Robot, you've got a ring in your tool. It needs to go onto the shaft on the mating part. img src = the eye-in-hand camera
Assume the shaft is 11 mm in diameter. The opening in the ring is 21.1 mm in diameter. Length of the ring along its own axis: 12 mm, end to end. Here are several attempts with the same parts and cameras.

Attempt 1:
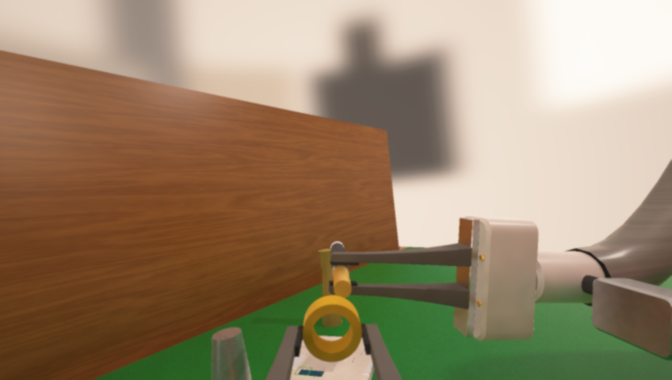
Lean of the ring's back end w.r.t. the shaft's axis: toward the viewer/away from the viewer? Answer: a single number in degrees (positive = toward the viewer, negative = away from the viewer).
-2

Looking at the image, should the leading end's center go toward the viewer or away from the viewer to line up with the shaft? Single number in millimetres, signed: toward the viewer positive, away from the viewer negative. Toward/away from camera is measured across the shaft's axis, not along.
12

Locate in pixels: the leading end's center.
[331, 322]

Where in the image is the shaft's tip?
[342, 289]

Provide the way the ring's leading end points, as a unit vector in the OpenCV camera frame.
[-0.04, -0.04, 1.00]

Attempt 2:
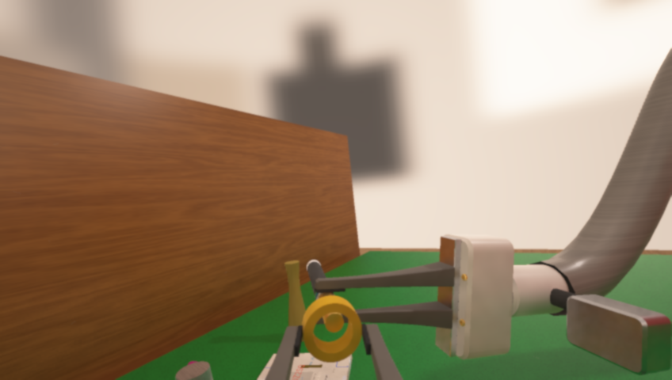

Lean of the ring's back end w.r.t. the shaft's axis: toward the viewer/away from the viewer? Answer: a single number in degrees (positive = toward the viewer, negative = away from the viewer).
0

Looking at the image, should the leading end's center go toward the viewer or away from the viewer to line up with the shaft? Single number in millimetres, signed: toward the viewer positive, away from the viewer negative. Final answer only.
-3

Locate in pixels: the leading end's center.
[329, 323]

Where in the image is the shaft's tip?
[334, 322]

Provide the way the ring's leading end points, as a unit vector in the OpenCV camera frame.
[-0.17, 0.00, 0.99]

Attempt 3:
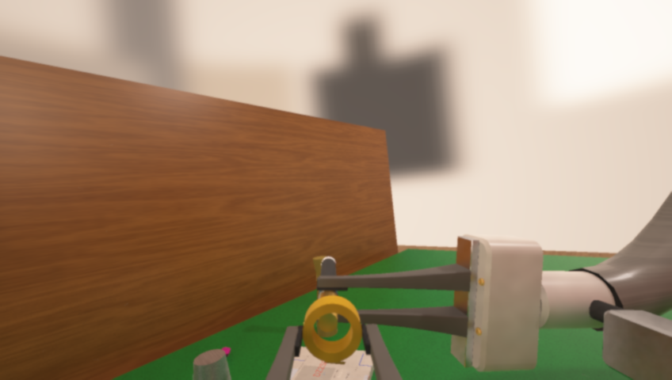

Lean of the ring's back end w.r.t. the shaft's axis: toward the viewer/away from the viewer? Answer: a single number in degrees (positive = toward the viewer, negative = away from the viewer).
0

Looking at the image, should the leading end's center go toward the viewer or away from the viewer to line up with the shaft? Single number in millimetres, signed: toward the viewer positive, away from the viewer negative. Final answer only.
0

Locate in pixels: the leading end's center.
[332, 322]

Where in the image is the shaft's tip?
[327, 322]

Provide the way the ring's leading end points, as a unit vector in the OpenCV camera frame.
[-0.01, -0.02, 1.00]

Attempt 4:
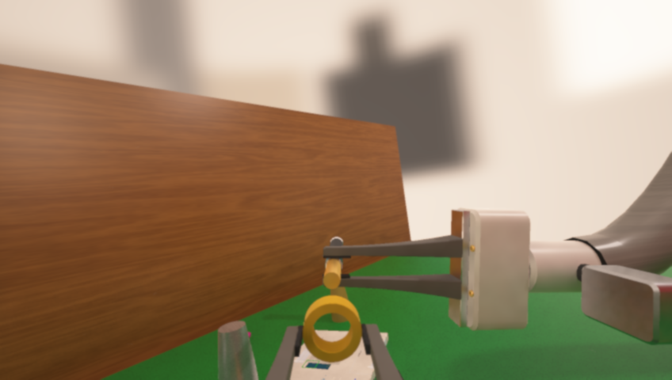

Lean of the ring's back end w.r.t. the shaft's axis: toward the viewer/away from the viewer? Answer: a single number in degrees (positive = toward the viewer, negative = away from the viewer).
1

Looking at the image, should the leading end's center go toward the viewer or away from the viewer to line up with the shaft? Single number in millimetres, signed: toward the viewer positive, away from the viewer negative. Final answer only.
15

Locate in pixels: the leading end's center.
[332, 322]

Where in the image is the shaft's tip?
[331, 280]

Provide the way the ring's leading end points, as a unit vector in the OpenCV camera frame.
[-0.02, -0.01, 1.00]

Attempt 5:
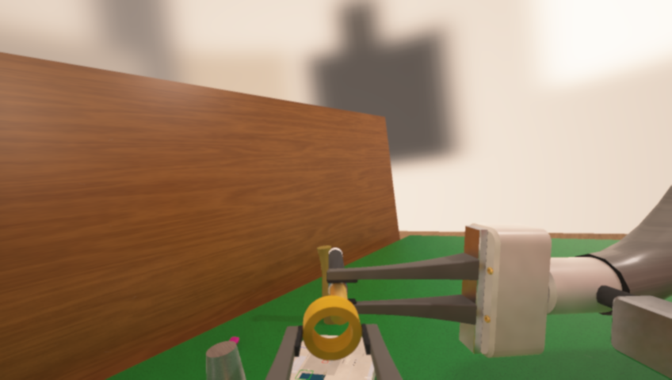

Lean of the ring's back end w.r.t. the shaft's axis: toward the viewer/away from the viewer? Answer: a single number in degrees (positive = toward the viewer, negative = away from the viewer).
-6

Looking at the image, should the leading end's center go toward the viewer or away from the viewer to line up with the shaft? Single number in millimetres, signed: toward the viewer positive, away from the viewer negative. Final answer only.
2

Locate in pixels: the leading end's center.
[331, 320]

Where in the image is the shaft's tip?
[340, 315]

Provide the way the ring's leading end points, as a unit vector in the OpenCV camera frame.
[-0.09, -0.16, 0.98]

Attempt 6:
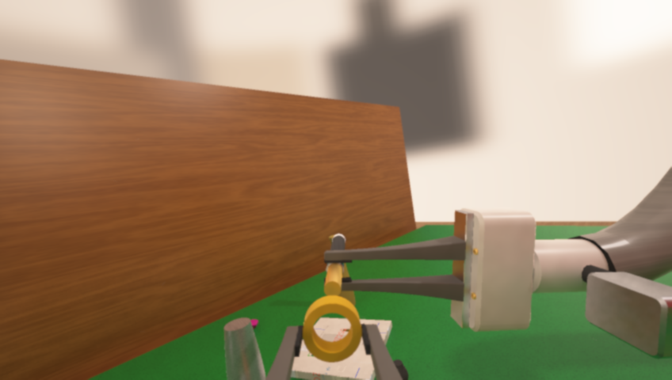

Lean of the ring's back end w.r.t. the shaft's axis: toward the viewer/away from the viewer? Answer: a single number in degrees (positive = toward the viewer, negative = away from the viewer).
5

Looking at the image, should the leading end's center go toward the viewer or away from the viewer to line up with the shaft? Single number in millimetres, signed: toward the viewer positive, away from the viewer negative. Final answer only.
8

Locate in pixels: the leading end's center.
[332, 322]

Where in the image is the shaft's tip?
[332, 289]

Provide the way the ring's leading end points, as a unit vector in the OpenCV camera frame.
[-0.02, -0.01, 1.00]

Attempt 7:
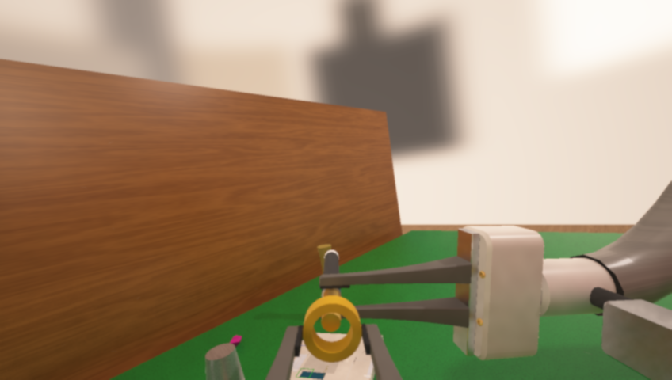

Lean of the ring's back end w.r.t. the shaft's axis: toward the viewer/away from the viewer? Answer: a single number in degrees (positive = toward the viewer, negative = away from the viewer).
4

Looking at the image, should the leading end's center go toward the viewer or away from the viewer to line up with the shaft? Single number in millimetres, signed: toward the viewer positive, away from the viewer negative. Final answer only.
-2

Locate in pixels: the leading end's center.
[332, 322]

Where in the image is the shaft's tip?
[330, 322]

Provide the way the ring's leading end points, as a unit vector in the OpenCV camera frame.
[-0.02, -0.01, 1.00]

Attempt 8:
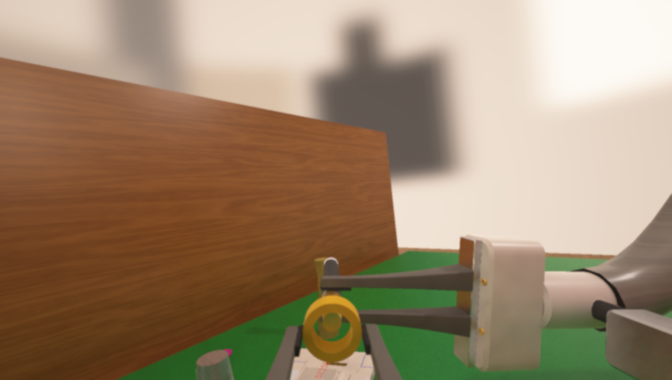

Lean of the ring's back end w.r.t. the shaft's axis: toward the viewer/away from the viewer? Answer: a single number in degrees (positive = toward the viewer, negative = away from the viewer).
0

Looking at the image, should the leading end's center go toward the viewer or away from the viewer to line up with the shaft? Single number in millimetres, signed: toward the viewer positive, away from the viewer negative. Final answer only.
0

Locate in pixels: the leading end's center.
[332, 322]

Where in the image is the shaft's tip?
[332, 321]

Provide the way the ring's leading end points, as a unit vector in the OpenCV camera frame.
[-0.02, -0.01, 1.00]
